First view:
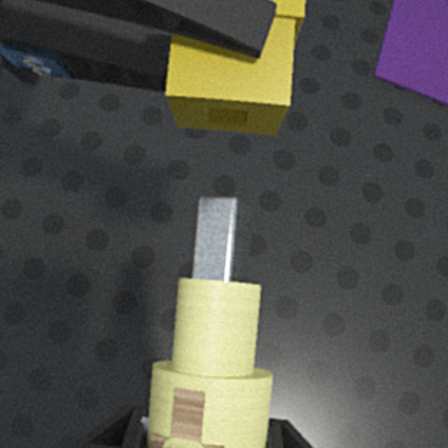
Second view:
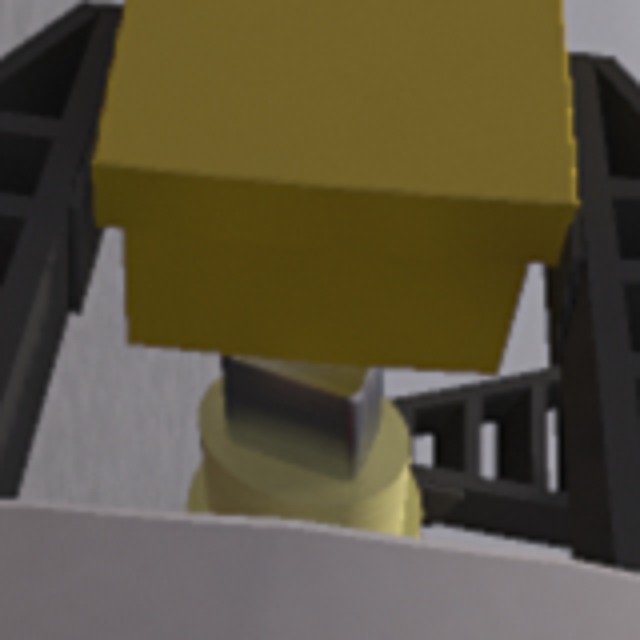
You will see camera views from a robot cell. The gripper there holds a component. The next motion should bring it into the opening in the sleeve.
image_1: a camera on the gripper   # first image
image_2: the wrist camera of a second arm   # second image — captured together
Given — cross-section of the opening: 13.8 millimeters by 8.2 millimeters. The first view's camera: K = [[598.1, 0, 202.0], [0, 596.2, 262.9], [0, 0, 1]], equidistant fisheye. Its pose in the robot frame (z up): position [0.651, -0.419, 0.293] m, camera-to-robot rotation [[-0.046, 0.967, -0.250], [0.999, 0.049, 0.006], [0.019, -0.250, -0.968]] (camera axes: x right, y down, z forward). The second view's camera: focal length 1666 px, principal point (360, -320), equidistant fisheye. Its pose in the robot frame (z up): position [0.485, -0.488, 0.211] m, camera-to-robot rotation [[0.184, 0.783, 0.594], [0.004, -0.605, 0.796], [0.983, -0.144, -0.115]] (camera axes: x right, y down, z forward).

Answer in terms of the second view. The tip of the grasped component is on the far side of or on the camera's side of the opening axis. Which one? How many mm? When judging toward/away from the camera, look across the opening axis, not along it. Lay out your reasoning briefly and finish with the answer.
The second view: leading end at (303, 343), opening at (320, 244)
The first view: leading end at (227, 202), opening at (227, 117)
Let g be the gap along the axis, d the offset away from the second view's camera, and s the offset to the right in the second view
s ≈ -0.5 mm
In the second view it looks 8.8 mm out along the axis: 0.58 g - 0.81 d = 8.8
In the first view it looks 16.9 mm out along the axis: 0.97 g - 0.01 d - 0.23 s = 16.9
Solving: g = 17.3 mm, d = 1.5 mm
Answer: 1.5 mm to the far side

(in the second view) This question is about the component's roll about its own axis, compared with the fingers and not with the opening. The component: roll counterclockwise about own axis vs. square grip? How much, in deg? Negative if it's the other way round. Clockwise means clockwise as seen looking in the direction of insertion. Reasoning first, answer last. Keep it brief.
Across its leading end, its midline runs from (236, 320) to (371, 366)
Square in the fingers, that would run from (230, 339) to (376, 347)
So it's rolled about 18° counterclockwise
Answer: 18

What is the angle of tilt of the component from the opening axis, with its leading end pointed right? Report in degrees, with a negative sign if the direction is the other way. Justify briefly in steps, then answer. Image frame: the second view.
Leading end at (303, 343)
30 mm back along its center line: (303, 496)
If it were straight, that would be at (285, 496)
The difference has a component of 17.7 px right
At about 10.0 px/mm, that's 17.7 / 10.0 = 1.8 mm
Its back end leans asin(1.8 / 30) = 3° that way, so its leading end points left
Answer: -3

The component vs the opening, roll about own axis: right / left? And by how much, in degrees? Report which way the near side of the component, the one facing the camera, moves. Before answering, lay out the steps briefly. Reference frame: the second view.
Across its leading end, its midline runs from (236, 320) to (371, 366)
Matched to the opening, that would run from (230, 339) to (376, 347)
So it's rolled about 18° left
Answer: 18 degrees left
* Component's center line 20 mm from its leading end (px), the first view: (218, 303)
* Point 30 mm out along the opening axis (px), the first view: (214, 266)
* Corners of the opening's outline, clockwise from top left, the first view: (205, 107), (249, 110), (246, 126), (207, 122)
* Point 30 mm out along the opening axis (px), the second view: (298, 428)
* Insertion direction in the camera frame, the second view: [0.08, -0.82, -0.57]
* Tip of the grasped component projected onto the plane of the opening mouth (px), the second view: (316, 229)
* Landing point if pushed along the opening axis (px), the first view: (234, 118)
